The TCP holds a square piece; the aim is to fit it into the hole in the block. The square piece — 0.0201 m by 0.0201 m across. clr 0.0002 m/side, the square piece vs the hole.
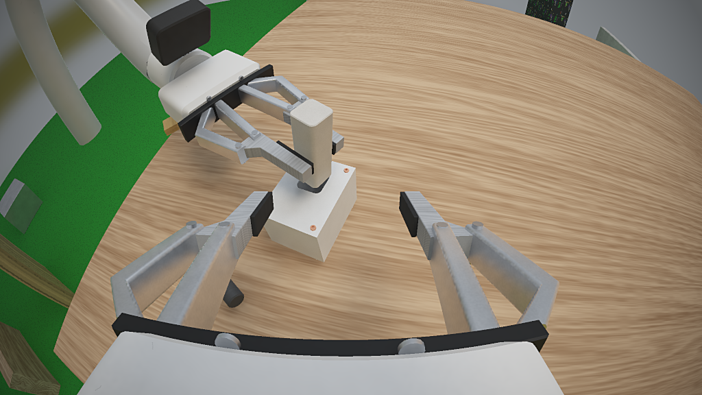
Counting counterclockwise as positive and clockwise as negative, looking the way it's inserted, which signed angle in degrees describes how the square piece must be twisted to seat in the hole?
14°
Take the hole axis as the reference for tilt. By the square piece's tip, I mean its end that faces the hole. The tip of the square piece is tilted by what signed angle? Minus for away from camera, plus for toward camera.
-5°
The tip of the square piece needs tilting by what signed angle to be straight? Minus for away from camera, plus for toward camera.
+5°
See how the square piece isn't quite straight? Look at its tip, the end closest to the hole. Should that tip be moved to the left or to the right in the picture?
Right
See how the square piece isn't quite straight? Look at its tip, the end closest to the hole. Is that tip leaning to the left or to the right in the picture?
Left
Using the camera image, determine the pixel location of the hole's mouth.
[313, 180]
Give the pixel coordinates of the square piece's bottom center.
[314, 174]
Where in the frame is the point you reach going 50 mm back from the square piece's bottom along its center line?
[311, 125]
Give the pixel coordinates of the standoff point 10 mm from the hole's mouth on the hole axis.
[311, 171]
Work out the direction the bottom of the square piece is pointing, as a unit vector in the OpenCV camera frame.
[-0.05, 0.53, 0.84]
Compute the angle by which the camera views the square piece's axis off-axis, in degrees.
37 deg
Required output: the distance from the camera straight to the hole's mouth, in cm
22.4 cm
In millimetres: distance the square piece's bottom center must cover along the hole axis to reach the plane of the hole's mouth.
7.8 mm
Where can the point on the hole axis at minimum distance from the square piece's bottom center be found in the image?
[311, 173]
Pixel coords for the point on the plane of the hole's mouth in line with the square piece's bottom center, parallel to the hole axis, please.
[315, 181]
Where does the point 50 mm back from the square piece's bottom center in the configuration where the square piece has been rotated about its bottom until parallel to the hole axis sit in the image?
[303, 122]
